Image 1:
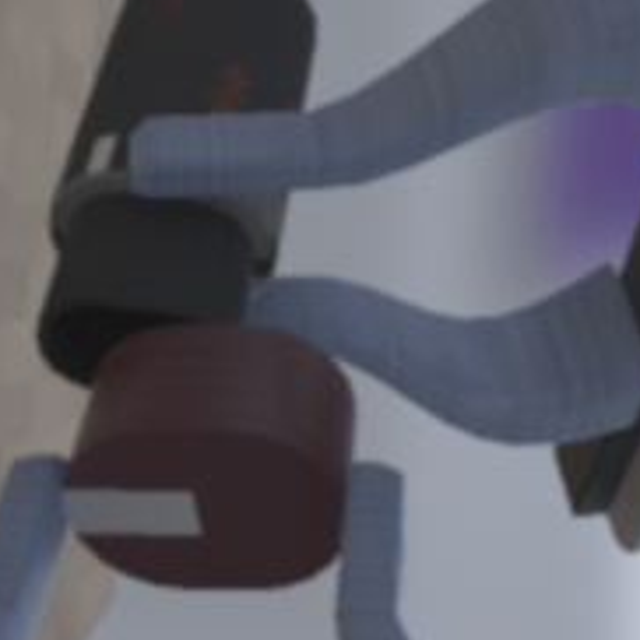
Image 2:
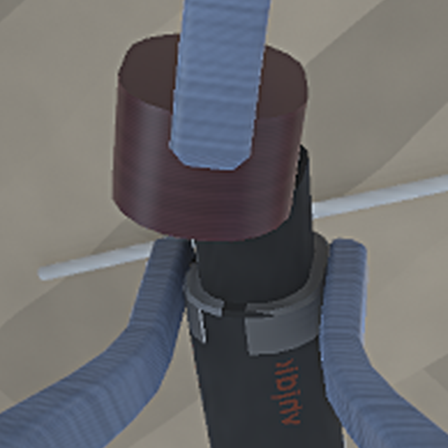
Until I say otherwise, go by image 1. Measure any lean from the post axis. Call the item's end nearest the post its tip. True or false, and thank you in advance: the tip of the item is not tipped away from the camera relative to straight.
False
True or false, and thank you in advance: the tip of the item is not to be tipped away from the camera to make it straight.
True
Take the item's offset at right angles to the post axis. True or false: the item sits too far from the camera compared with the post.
True
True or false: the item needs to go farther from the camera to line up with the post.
False
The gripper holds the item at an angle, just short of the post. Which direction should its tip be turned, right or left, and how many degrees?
Left, 2 degrees
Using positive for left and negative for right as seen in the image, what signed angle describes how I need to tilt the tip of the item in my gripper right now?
2°
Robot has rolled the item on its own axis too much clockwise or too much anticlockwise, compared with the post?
anticlockwise
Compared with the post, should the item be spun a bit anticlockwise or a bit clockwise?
clockwise
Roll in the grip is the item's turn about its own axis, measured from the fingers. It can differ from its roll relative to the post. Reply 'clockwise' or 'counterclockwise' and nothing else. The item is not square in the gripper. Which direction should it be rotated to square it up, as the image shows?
clockwise
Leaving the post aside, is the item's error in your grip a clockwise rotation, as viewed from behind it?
No
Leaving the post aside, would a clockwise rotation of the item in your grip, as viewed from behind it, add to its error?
No
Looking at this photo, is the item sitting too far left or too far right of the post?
It's sitting too far right.
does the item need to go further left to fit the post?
yes
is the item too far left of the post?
no
